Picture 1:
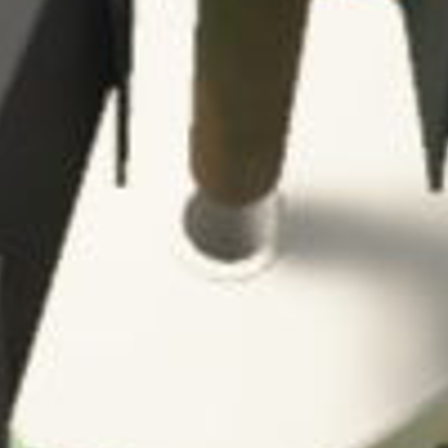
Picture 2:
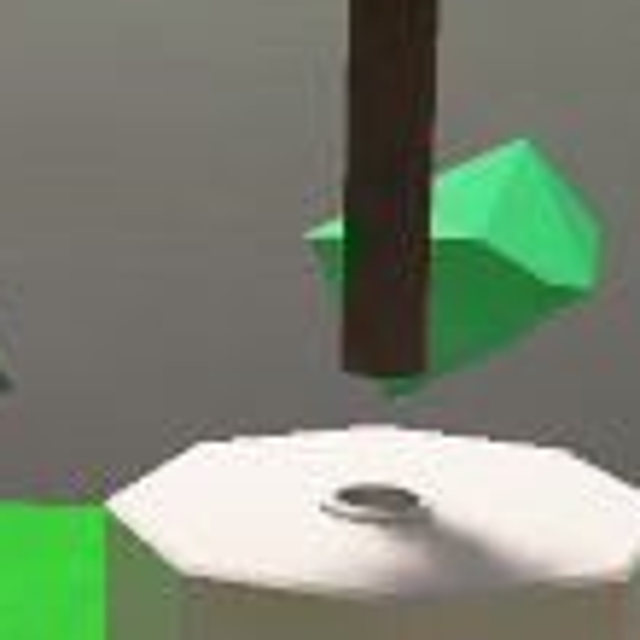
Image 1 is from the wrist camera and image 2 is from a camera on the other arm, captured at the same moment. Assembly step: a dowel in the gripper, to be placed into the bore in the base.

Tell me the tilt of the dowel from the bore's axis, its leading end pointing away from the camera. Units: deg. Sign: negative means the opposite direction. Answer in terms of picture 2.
0

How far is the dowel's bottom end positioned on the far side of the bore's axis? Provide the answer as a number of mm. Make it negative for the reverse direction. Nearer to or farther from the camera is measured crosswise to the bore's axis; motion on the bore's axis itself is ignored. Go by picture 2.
0

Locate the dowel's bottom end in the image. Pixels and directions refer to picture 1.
[236, 162]

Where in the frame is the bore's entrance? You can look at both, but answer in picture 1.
[229, 218]

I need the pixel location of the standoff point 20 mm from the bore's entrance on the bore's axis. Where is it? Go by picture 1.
[236, 156]

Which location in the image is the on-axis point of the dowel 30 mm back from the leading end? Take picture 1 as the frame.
[248, 47]

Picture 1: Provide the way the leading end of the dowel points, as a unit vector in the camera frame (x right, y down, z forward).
[-0.08, 0.48, 0.87]

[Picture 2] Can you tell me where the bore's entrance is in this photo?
[378, 495]

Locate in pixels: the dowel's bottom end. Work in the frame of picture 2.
[383, 368]

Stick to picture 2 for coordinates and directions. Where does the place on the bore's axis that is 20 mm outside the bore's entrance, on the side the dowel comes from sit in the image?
[383, 354]

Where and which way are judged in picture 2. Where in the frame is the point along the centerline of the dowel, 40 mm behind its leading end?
[391, 73]

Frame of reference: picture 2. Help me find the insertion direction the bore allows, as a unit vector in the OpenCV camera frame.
[-0.02, 0.91, 0.40]

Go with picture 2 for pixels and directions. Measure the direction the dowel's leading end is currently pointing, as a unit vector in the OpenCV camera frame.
[-0.02, 0.92, 0.40]

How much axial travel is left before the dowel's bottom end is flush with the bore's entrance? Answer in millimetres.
18 mm

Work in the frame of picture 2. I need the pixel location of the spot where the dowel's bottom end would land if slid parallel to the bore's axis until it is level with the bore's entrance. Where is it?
[378, 496]

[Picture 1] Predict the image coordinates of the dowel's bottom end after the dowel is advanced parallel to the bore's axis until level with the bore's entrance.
[229, 218]
